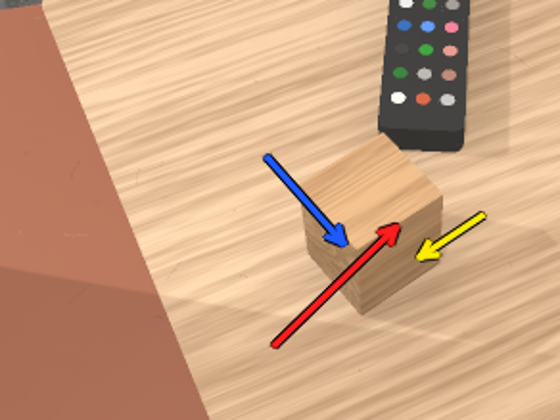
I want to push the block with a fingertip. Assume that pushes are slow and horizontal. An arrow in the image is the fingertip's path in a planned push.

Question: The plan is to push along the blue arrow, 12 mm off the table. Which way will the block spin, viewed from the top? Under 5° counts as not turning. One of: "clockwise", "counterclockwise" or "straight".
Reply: counterclockwise
